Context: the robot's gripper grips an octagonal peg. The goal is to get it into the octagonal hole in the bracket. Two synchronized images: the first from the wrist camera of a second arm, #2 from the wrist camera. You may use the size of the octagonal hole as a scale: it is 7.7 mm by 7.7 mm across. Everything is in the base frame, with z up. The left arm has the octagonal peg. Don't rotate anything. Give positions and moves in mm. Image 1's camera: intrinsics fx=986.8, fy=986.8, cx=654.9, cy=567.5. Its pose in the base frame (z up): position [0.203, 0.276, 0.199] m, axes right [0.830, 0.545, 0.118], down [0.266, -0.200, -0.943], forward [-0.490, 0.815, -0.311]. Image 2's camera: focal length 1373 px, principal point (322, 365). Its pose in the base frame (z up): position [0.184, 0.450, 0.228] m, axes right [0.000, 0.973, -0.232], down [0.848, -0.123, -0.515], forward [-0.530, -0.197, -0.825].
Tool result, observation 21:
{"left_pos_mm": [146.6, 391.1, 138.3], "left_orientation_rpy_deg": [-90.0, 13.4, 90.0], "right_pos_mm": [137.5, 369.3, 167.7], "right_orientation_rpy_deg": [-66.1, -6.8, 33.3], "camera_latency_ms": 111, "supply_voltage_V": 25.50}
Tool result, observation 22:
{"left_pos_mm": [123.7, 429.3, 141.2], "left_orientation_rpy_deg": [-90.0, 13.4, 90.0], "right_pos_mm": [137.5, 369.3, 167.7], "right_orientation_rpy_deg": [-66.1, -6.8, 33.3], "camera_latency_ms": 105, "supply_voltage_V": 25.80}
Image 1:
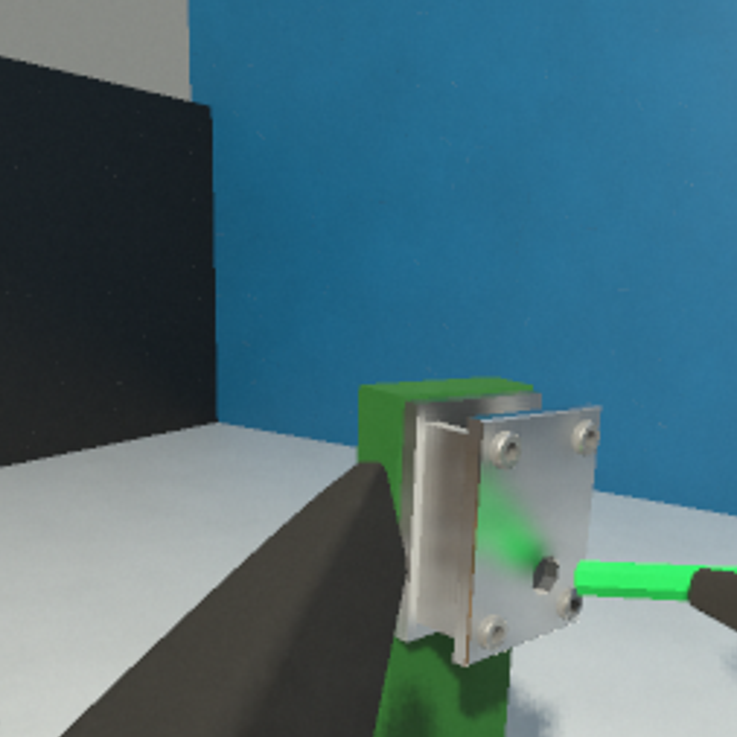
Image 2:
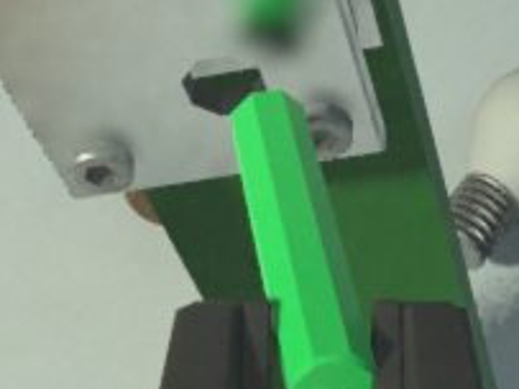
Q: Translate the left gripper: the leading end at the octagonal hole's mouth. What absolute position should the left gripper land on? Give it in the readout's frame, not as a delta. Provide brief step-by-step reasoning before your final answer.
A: Now at [123.7, 429.3, 141.2]
Move by [-5.1, -4.3, 0.0]
x: 123.7 - 5.1 = 118.6
y: 429.3 - 4.3 = 425.0
z: 141.2 + 0.0 = 141.2
Answer: [118.6, 425.0, 141.2]
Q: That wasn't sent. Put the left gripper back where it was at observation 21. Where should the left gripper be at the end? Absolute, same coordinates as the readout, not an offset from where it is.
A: [146.6, 391.1, 138.3]
